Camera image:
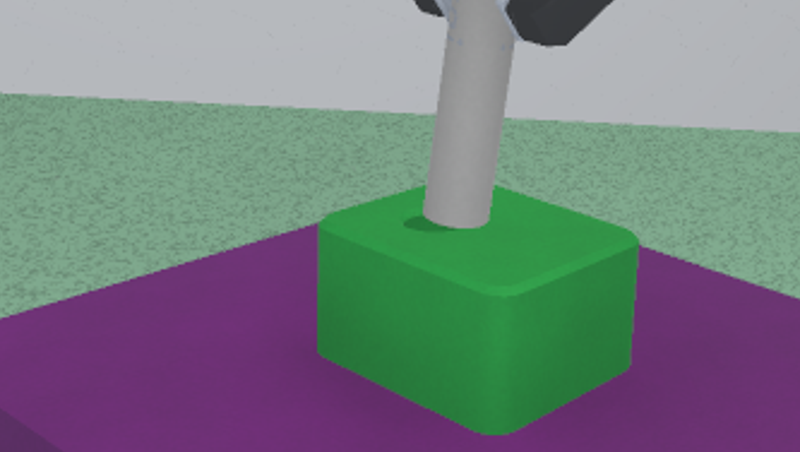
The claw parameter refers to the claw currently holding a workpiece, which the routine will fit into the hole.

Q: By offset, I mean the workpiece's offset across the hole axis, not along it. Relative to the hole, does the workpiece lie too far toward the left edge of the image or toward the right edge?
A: It lies too far toward the right edge.

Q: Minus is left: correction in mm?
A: -3.3 mm

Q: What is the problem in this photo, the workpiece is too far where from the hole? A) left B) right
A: B

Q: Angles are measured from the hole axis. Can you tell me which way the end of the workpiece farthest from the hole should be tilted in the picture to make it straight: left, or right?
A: Left

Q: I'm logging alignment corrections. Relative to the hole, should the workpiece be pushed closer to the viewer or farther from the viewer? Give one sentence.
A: It should be pushed farther from the viewer.

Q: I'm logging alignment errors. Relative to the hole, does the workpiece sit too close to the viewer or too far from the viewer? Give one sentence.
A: It sits too close to the viewer.
